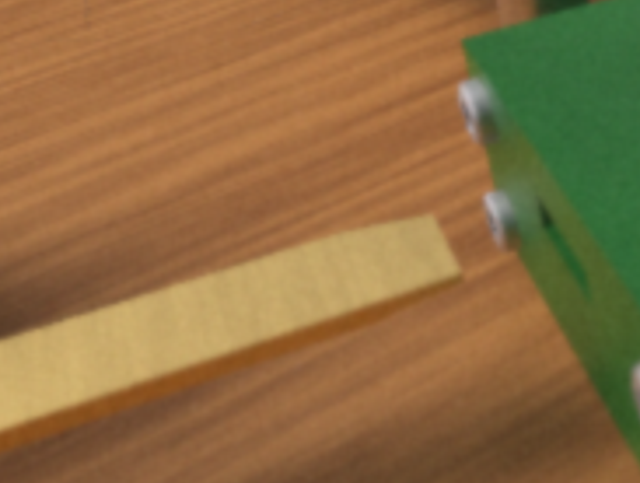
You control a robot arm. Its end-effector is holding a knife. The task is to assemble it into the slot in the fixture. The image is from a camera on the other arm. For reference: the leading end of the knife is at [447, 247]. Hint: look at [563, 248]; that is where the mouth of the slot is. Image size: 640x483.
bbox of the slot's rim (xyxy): [535, 193, 592, 307]
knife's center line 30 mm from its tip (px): [89, 365]
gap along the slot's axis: 9.4 mm
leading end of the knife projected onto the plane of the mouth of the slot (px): [546, 214]
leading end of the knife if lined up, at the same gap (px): [462, 282]
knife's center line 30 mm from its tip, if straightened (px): [89, 365]
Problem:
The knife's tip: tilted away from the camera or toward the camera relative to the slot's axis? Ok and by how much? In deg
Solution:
0.0°
